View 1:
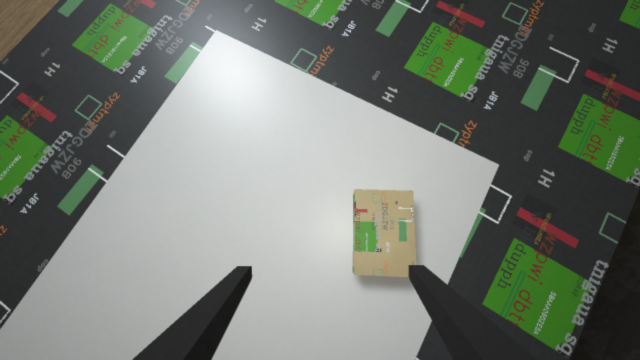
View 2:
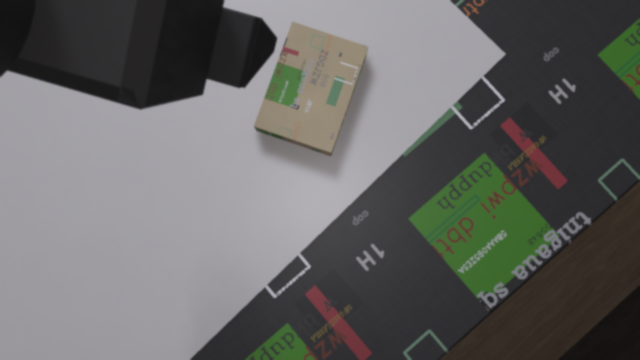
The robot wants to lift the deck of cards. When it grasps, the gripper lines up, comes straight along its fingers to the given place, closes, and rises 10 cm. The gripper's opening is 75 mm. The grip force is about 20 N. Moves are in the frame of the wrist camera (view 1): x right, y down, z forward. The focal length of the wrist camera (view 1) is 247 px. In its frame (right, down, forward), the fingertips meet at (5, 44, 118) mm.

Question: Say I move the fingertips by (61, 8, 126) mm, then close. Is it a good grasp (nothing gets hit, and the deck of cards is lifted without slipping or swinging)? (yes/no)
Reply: yes

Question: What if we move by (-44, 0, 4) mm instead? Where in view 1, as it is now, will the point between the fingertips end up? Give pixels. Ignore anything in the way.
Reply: (239, 268)

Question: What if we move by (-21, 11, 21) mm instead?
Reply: (291, 276)

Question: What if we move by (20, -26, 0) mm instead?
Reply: (371, 217)

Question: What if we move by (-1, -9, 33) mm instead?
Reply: (326, 237)

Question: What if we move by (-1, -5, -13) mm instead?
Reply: (328, 271)

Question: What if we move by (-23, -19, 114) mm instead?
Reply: (300, 205)

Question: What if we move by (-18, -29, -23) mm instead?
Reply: (286, 218)

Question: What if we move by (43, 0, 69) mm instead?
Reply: (382, 237)
